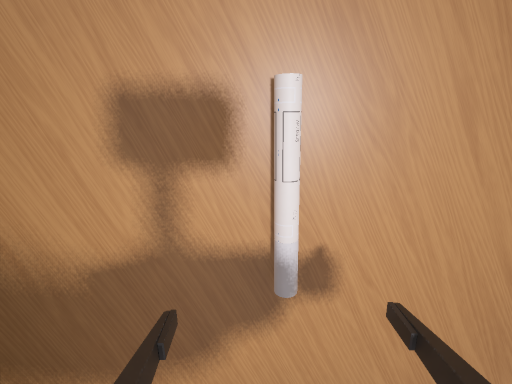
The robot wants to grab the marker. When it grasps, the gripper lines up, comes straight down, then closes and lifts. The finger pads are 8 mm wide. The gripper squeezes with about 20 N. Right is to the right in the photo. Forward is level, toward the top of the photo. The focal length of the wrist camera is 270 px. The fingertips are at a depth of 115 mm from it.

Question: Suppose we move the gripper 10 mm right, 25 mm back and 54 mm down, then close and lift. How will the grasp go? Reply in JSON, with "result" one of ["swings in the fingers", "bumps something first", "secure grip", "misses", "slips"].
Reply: {"result": "misses"}

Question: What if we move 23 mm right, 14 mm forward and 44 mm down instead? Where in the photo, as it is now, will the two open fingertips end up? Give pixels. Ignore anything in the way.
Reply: [236, 239] and [391, 234]

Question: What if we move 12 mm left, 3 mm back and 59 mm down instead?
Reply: [182, 255] and [321, 250]
